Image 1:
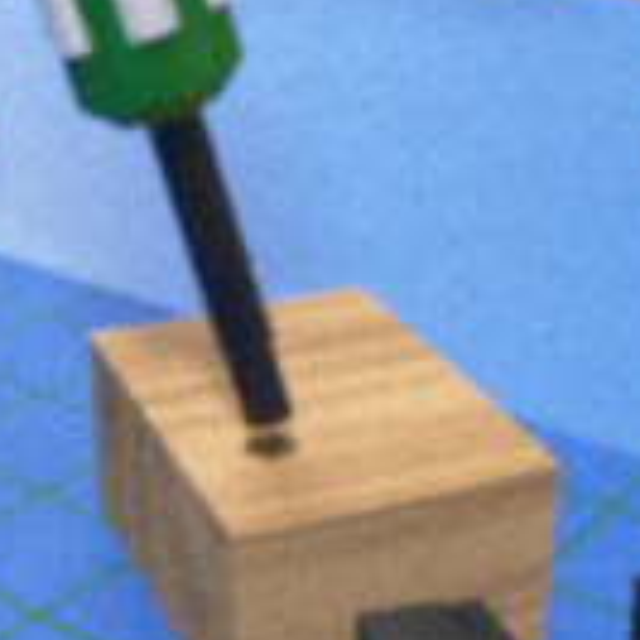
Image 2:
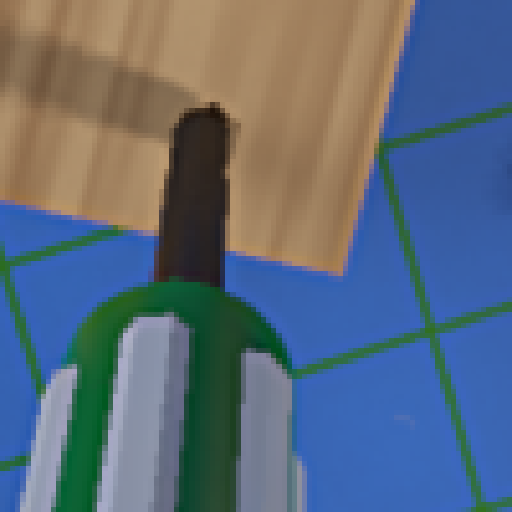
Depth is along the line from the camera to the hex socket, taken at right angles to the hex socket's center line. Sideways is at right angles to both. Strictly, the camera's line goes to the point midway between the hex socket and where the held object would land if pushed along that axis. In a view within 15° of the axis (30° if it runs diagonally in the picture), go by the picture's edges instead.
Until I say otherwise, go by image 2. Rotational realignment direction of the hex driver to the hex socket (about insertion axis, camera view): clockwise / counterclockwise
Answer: clockwise
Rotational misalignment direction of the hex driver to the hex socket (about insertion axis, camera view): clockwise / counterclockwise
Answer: counterclockwise
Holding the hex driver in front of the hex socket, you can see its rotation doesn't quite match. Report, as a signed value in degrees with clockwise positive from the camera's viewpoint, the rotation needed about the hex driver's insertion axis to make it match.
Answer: +15 degrees
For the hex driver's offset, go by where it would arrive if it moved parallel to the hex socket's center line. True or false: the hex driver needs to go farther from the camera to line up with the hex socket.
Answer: True
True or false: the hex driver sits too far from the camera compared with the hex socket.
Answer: False
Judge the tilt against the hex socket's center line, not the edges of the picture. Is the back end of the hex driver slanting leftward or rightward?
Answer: It slants leftward.
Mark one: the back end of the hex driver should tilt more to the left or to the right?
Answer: right
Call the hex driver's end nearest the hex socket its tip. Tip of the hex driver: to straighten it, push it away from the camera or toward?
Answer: Away
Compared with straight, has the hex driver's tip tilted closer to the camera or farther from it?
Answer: Closer to the camera.
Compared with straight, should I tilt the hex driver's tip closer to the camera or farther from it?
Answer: Farther from the camera.
